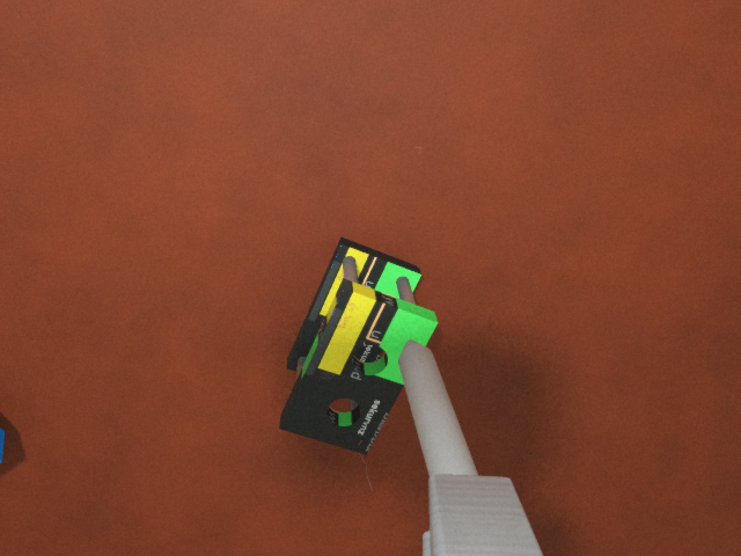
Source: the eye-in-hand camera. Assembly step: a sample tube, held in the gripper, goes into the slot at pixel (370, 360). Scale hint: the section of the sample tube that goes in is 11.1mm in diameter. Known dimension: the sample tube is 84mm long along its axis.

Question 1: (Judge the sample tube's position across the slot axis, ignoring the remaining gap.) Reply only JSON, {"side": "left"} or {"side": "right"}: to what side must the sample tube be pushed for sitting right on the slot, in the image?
{"side": "left"}
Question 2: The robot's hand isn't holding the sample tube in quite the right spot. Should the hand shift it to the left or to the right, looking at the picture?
It should shift it to the left.
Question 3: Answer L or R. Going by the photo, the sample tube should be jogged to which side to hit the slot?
L
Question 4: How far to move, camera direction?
4.9 mm away from the camera.
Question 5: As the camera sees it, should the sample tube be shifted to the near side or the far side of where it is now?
the far side
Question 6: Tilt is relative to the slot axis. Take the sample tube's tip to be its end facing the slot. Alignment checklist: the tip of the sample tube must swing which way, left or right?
right
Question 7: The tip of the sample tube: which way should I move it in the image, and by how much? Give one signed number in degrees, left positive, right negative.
-2.7°
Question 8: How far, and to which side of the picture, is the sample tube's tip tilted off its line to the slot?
2.7° to the left
